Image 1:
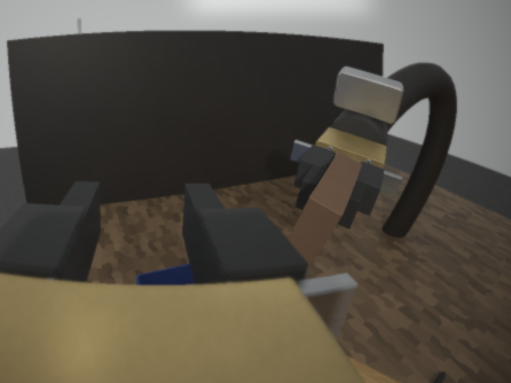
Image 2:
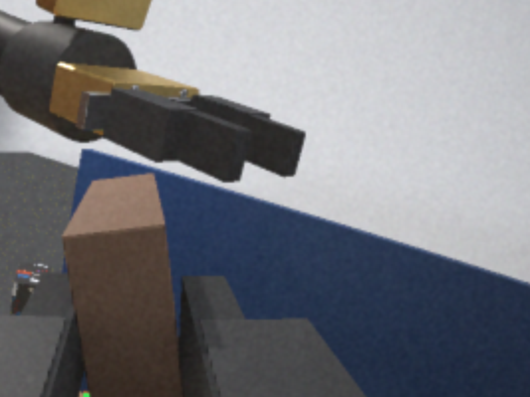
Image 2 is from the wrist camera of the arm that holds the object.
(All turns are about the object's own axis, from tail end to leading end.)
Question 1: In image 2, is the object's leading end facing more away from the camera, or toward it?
away
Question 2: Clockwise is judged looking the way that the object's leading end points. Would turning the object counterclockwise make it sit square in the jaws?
no
